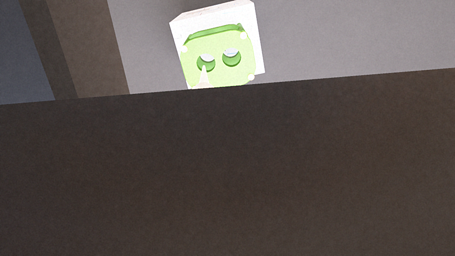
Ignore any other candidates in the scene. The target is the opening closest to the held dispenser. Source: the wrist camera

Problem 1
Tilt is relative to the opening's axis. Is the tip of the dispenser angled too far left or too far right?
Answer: Too far left

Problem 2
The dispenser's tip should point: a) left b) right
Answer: b

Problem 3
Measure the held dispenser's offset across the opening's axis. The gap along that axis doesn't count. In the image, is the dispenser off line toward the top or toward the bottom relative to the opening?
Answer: Toward the top

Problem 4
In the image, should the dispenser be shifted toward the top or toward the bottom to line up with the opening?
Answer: Toward the bottom
